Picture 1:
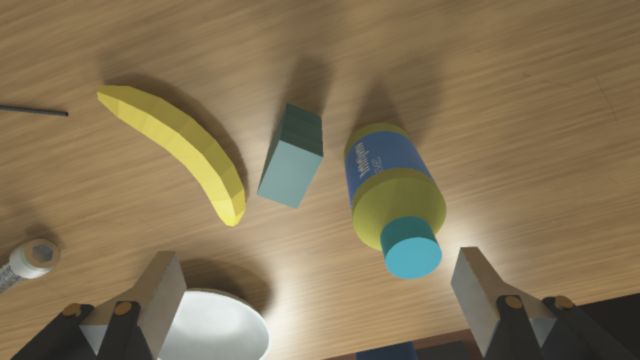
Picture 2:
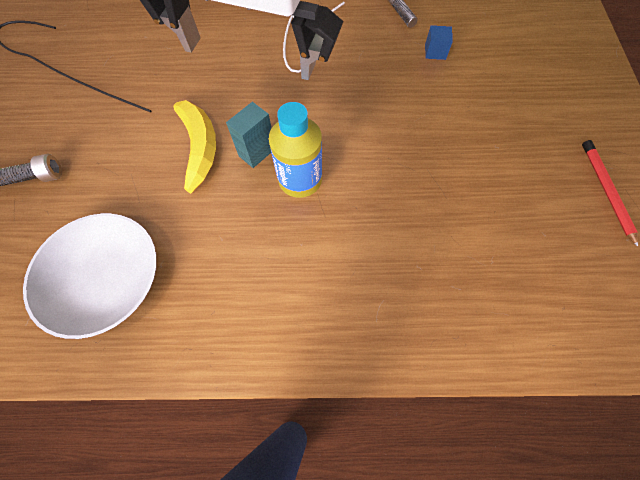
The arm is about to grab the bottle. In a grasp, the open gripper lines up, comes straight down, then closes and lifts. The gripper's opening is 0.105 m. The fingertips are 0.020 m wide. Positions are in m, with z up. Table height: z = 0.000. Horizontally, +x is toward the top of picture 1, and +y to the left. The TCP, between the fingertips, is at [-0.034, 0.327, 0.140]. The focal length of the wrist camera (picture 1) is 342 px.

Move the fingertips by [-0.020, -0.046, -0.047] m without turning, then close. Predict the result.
It's held firmly, and lifts cleanly.
